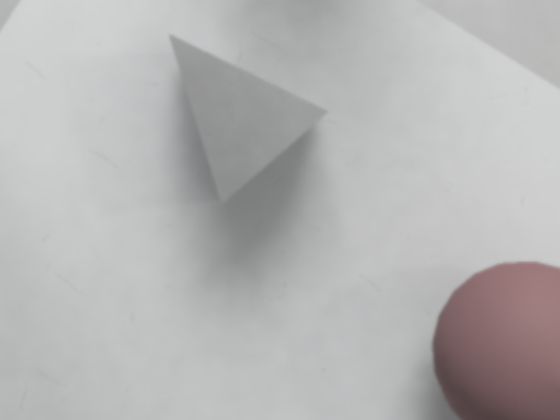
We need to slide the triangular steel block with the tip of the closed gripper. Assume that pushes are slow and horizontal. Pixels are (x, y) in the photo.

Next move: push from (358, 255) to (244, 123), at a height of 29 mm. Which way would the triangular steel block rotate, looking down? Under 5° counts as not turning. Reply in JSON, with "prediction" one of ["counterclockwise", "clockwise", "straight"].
{"prediction": "straight"}
